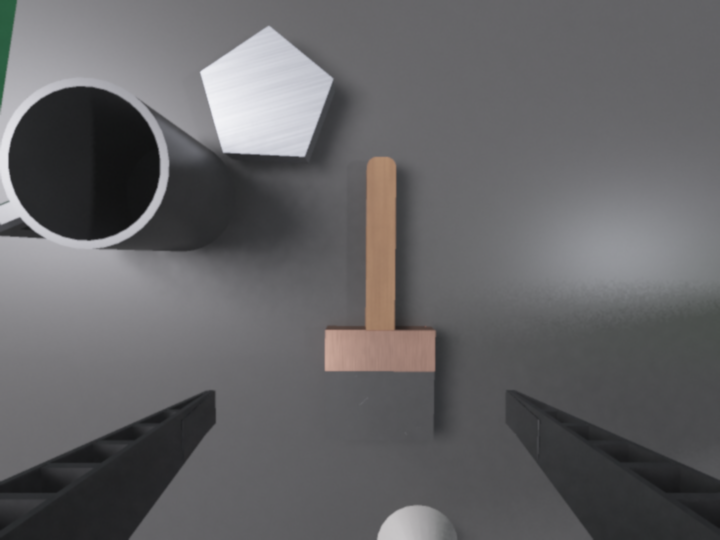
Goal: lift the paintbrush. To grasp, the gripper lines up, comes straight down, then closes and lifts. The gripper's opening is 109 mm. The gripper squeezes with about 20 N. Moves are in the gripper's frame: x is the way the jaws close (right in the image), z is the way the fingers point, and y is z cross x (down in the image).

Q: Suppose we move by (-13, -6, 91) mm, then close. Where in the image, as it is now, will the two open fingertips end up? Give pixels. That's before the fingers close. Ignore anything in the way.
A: (256, 334) and (424, 334)

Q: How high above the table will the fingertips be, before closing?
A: 6 mm

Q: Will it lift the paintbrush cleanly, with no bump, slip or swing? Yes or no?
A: No

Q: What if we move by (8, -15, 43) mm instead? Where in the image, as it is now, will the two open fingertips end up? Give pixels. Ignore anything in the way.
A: (269, 338) and (485, 338)

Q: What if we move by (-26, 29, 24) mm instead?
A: (183, 444) and (423, 444)

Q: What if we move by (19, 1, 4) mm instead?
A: (268, 404) and (548, 404)
